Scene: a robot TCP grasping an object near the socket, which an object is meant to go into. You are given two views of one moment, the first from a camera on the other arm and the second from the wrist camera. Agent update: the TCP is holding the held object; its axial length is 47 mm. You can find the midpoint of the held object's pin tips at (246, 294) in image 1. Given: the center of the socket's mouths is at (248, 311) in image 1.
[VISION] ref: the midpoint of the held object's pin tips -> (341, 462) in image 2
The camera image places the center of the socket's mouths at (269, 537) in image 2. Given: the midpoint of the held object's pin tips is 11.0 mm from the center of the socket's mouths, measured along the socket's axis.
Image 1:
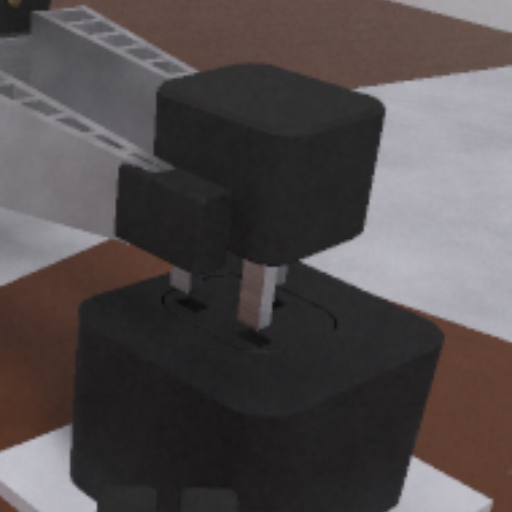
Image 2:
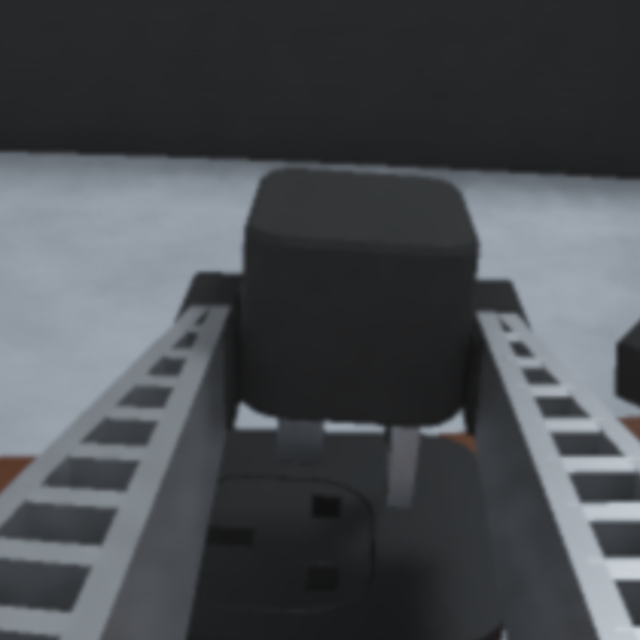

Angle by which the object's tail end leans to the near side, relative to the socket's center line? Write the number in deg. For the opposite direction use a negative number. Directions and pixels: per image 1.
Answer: 1.9

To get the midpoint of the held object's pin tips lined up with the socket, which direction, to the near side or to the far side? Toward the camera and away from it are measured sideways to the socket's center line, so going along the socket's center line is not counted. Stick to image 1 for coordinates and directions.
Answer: Far side

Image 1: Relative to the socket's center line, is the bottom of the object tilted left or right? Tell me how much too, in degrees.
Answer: Right, 1.7°

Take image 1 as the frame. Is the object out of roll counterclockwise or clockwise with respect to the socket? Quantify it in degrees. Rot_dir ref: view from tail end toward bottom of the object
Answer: 0.0°

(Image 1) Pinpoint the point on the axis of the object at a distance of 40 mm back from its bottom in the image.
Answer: (266, 127)

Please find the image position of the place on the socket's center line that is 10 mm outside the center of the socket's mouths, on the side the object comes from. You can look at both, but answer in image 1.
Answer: (254, 274)

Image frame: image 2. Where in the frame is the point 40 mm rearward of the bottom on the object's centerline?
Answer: (359, 246)

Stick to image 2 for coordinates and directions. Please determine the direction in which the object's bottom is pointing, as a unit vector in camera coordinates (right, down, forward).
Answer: [-0.05, 0.95, 0.32]

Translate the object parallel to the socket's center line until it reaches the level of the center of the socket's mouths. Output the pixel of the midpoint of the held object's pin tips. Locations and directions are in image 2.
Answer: (339, 514)

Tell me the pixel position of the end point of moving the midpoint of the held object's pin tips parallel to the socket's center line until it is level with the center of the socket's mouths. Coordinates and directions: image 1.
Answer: (240, 335)

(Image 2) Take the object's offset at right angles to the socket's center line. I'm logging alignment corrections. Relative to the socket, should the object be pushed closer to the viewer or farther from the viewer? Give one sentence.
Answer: It should be pushed closer to the viewer.

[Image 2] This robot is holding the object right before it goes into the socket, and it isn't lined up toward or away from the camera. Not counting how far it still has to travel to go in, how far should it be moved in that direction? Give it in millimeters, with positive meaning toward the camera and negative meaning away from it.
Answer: +7.7 mm

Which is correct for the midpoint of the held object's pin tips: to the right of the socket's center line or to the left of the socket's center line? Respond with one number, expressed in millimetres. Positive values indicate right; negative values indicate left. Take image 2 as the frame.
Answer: 12.3
